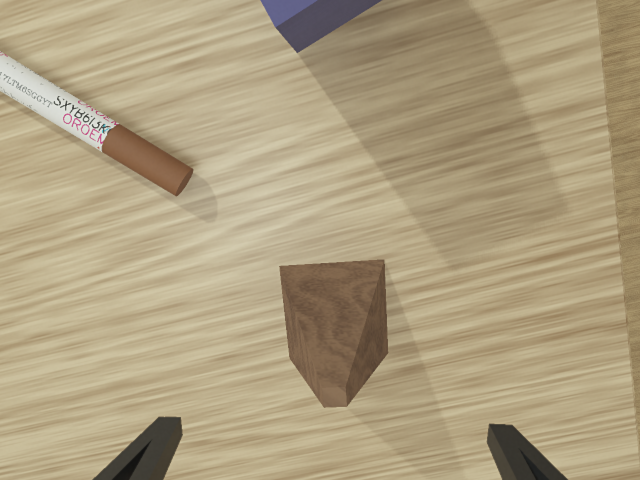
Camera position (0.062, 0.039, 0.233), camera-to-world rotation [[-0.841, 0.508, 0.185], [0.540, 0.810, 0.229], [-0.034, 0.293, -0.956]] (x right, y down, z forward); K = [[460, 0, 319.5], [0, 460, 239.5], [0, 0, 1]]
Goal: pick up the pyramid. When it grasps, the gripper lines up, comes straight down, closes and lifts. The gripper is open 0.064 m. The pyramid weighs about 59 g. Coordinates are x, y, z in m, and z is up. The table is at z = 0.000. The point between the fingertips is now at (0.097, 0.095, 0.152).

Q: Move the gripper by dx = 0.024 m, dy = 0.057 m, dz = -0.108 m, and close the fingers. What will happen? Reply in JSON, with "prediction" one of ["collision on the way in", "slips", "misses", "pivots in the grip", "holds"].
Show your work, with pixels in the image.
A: Open fingertips: (289, 379) and (425, 381)
Their height above the table: 0.044 m
Way in: clear.
The fingers overlap it by 0.011 m from their tips.
They meet a corner or a slope.
That's too steep for friction to hold.
Answer: {"prediction": "slips"}

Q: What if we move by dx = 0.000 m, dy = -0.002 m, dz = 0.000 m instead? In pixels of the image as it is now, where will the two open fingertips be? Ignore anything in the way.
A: (176, 419) and (483, 426)

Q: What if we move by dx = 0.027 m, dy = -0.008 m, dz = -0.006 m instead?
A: (77, 436) and (354, 442)

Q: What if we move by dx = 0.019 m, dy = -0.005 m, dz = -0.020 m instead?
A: (136, 390) and (384, 395)

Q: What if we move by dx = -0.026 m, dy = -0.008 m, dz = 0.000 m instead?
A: (260, 337) and (591, 343)

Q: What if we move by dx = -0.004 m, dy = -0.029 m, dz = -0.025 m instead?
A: (154, 265) and (414, 268)

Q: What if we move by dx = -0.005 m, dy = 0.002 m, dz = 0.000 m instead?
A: (206, 423) and (514, 430)

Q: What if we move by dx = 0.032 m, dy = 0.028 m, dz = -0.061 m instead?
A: (214, 405) and (390, 409)
